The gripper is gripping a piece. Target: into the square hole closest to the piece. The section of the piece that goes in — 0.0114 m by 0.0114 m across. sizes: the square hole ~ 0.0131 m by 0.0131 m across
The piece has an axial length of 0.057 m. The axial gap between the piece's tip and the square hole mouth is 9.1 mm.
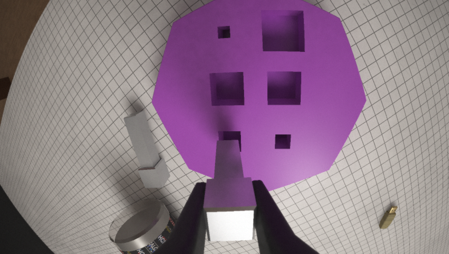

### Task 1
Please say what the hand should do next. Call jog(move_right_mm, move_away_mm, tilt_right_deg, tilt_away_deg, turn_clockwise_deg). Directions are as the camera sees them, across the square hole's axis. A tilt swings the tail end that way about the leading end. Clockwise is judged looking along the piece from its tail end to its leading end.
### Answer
jog(-0.2, -0.6, -8, 2, -1)
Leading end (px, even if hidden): [227, 149]
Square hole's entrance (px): [229, 141]
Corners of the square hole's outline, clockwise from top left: [218, 131], [240, 131], [241, 151], [219, 151]
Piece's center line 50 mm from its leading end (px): [230, 212]
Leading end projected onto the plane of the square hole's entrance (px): [229, 142]
